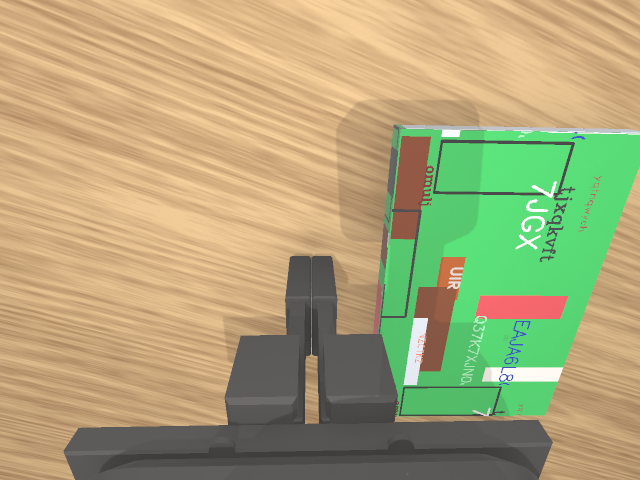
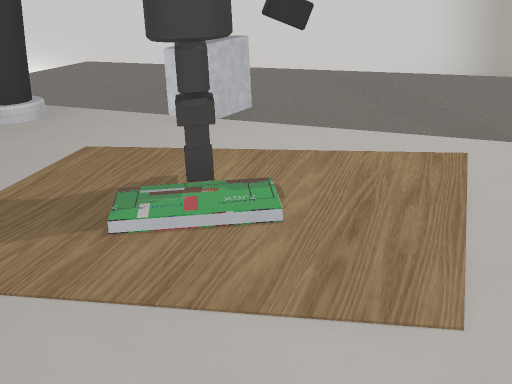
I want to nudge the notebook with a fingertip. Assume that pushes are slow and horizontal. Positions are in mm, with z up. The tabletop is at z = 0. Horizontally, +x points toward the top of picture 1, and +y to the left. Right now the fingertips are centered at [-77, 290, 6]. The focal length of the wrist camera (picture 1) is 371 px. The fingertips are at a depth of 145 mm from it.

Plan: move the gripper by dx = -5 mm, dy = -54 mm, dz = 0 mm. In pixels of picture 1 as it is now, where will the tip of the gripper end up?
[447, 291]

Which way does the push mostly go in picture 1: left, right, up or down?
right

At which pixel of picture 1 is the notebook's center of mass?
[480, 291]

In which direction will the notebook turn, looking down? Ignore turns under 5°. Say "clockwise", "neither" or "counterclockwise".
neither
